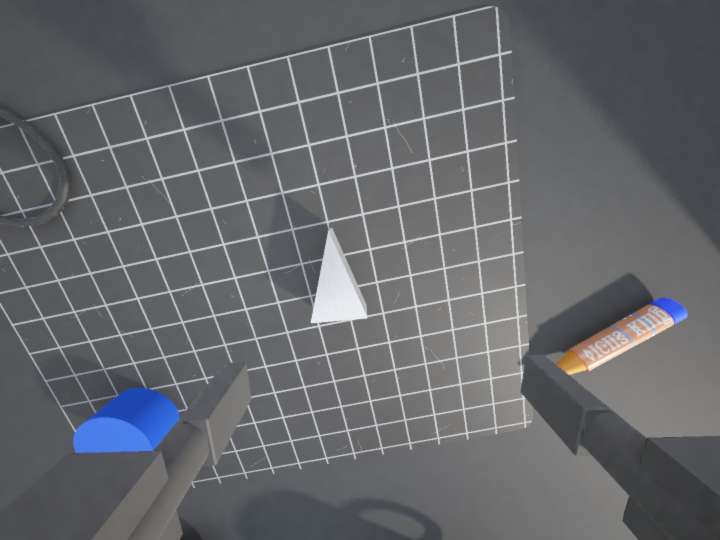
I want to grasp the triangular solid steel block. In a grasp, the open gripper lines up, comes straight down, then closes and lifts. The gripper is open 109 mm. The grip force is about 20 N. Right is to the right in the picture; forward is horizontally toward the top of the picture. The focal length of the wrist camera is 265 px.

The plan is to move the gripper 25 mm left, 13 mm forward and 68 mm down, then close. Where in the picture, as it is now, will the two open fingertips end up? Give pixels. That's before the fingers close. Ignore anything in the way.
(250, 293) and (422, 289)

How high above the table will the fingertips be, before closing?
16 mm

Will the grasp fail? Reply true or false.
false
